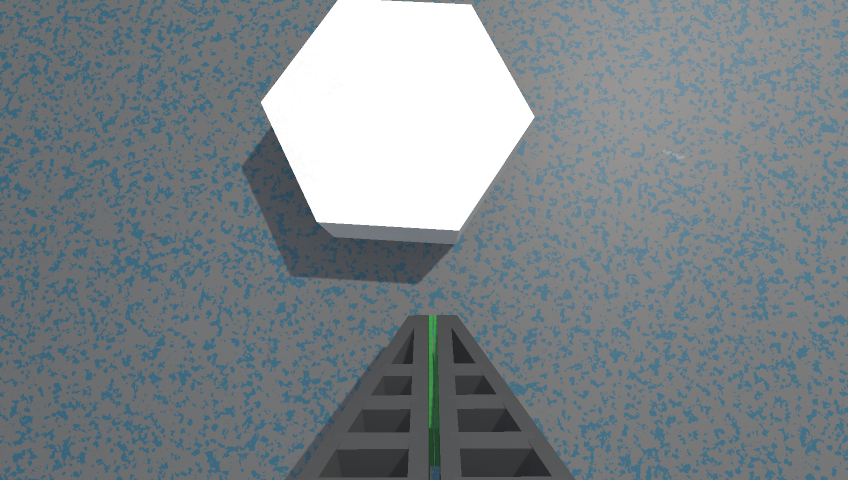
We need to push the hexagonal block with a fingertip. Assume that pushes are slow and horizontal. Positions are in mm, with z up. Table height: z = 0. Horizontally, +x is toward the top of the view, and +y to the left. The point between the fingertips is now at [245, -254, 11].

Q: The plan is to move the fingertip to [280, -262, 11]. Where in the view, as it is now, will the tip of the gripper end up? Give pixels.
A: [465, 194]

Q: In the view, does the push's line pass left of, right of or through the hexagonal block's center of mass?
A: Right of it

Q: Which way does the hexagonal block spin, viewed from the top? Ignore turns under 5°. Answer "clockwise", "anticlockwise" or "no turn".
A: anticlockwise
